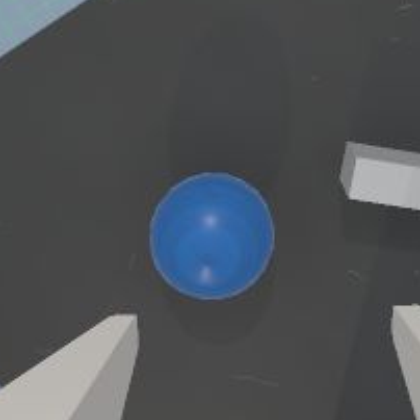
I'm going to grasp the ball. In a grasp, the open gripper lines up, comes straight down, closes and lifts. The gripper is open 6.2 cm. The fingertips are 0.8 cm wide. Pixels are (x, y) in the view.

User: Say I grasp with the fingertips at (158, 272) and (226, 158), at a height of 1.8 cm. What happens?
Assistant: It's held firmly, and lifts cleanly.
